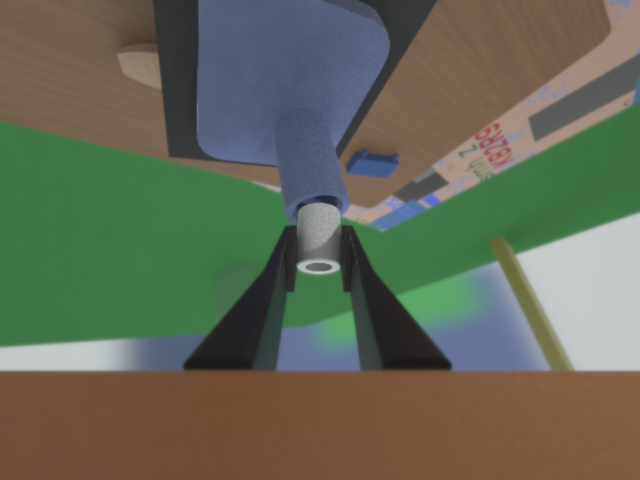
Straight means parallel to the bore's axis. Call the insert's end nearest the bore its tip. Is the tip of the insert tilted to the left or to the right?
The tip is tilted to the right.
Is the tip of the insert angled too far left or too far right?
Too far right
